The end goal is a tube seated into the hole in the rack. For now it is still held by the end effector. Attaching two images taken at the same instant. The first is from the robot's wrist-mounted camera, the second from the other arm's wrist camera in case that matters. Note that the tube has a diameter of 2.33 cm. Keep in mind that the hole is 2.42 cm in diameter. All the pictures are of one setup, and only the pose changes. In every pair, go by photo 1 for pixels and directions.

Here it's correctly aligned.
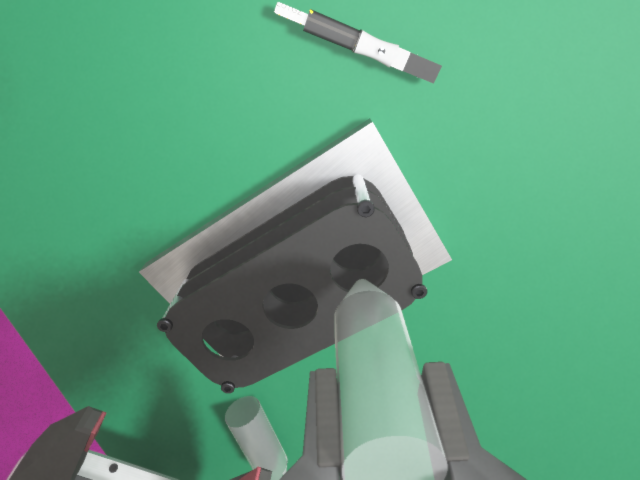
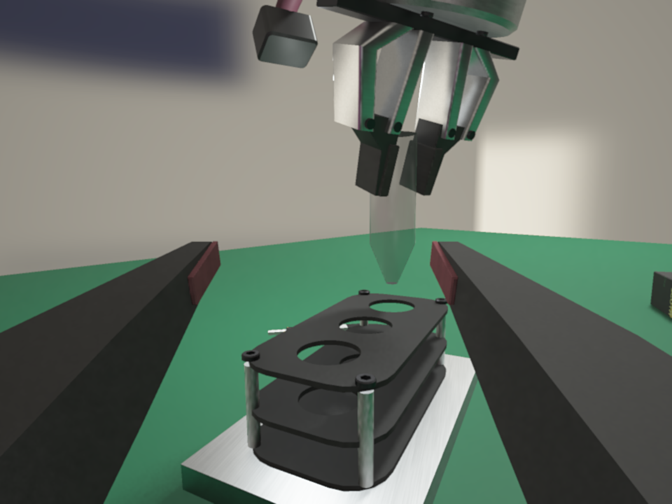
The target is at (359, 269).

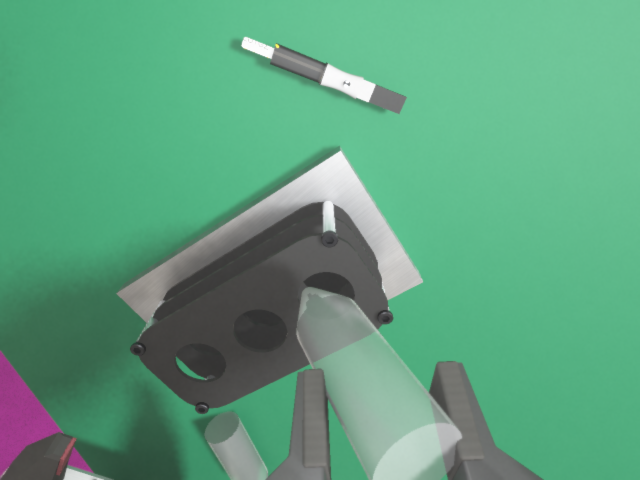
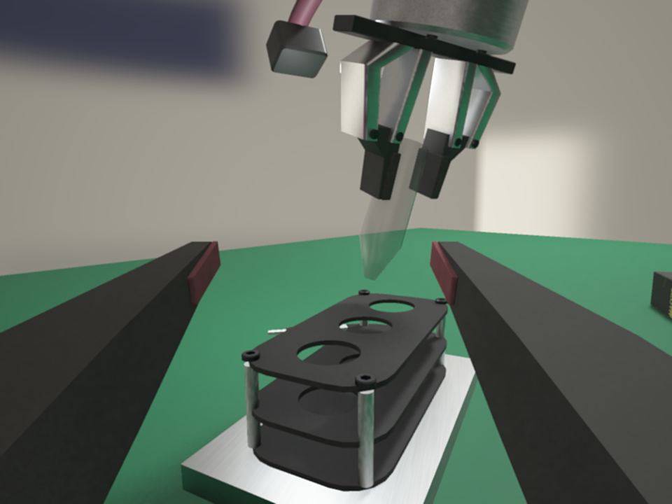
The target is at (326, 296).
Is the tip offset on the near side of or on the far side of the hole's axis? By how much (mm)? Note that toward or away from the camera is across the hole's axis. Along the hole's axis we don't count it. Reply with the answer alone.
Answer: 10.3 mm to the near side

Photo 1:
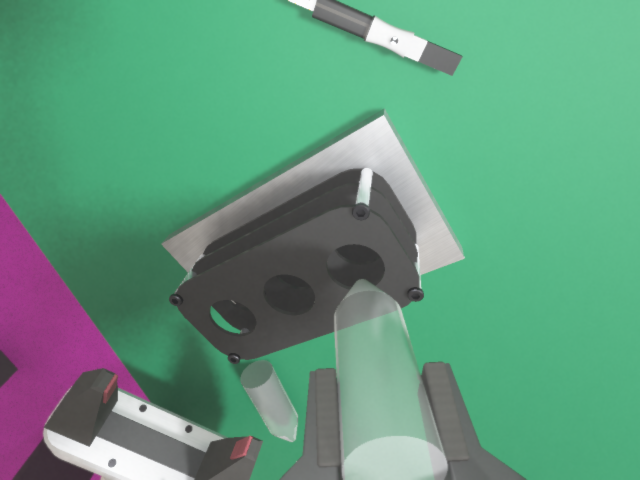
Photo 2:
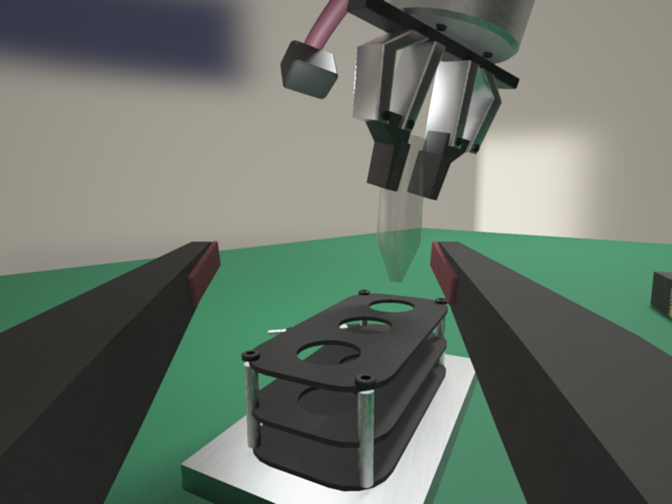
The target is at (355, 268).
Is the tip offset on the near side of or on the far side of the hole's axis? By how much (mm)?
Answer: 1.4 mm to the near side

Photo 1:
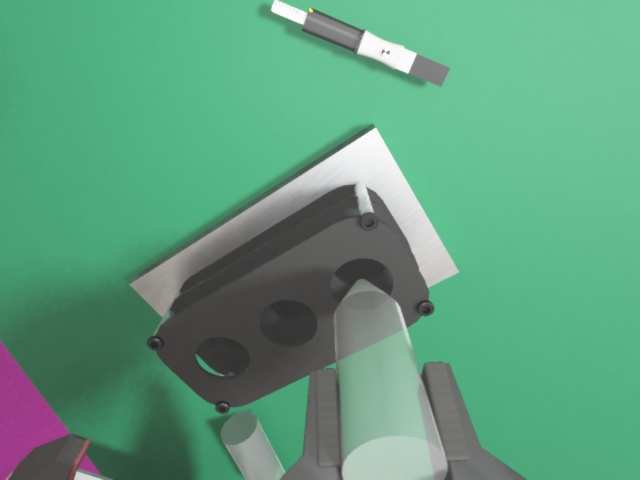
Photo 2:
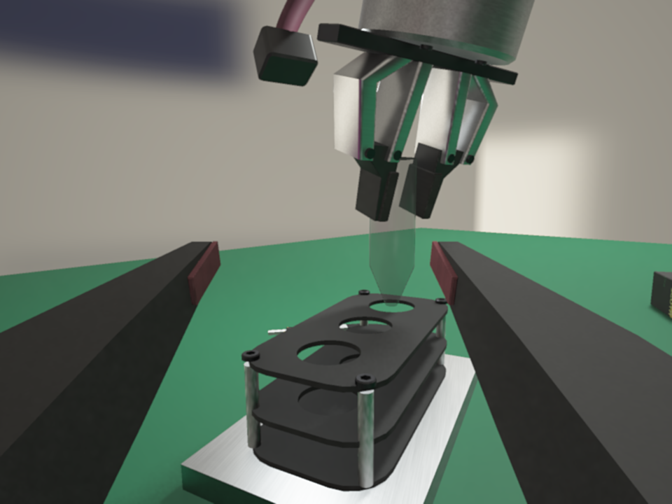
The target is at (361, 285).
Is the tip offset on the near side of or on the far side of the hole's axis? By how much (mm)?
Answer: 0.1 mm to the near side
